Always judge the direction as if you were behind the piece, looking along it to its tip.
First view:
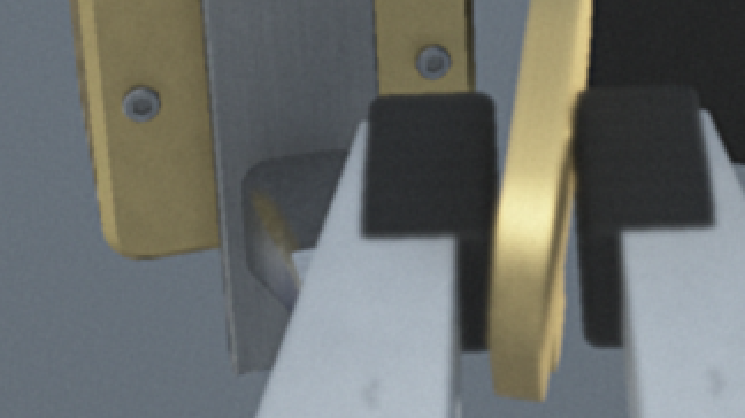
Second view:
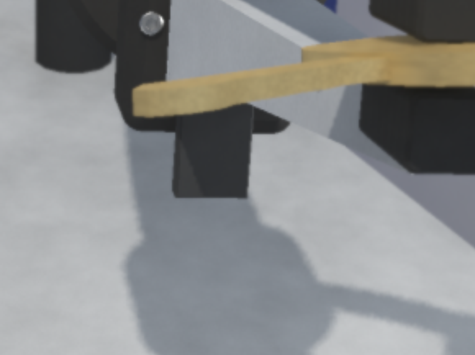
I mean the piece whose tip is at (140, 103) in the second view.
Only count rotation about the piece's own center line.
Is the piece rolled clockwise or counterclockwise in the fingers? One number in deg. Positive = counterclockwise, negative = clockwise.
-9.5

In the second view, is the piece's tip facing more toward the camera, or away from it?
Toward
